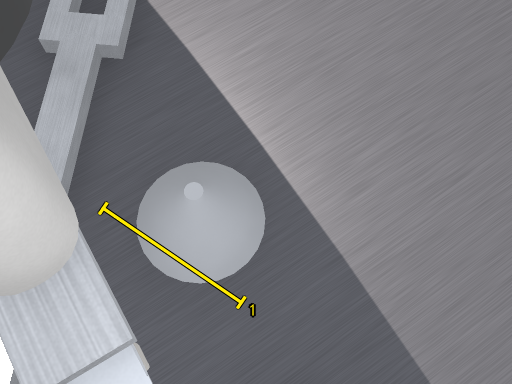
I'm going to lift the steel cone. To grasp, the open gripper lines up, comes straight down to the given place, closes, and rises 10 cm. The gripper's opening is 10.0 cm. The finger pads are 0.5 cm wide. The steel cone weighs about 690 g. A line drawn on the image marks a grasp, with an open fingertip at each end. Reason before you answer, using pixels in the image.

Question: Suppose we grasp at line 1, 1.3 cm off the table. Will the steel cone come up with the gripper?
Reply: Open fingertips: (103, 208) and (241, 302)
Way in: clear.
The fingers overlap it by 0.3 cm from their tips.
They meet a corner or a slope.
That's too steep for friction to hold.
Answer: No.
